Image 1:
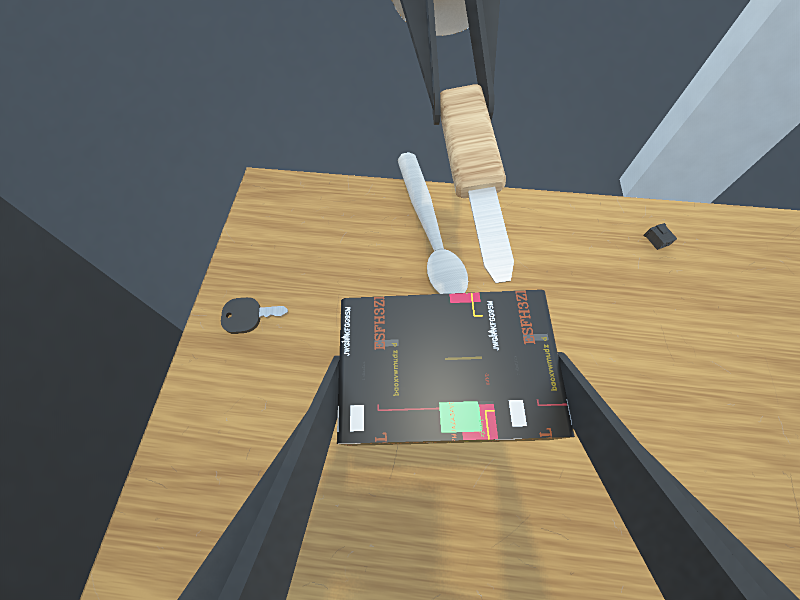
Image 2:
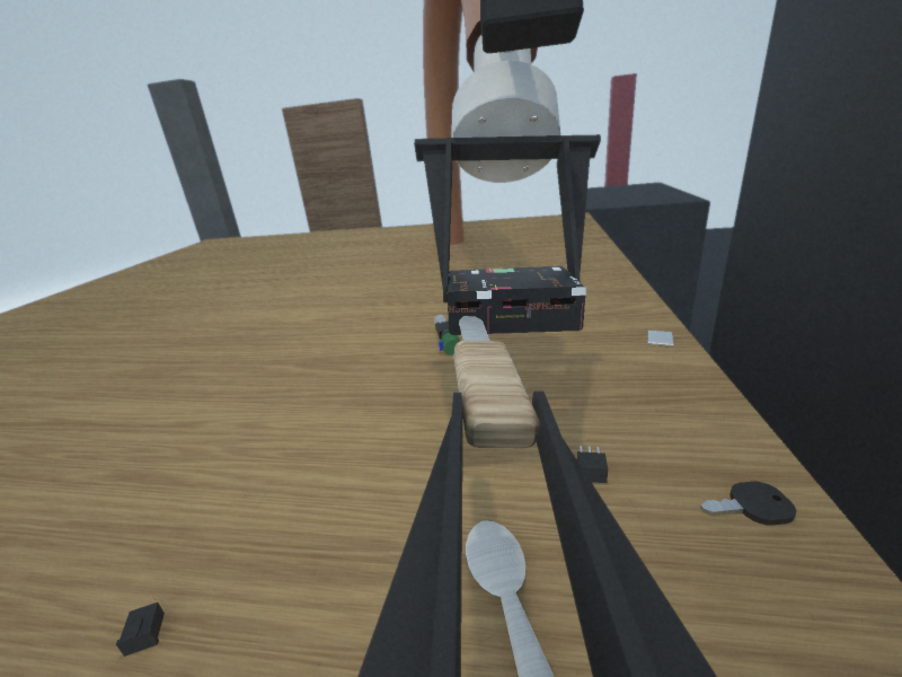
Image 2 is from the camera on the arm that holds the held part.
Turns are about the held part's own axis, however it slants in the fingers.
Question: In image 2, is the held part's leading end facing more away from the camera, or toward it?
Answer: away
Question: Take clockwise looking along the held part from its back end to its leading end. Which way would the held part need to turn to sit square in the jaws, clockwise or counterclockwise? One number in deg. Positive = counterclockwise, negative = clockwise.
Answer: 5
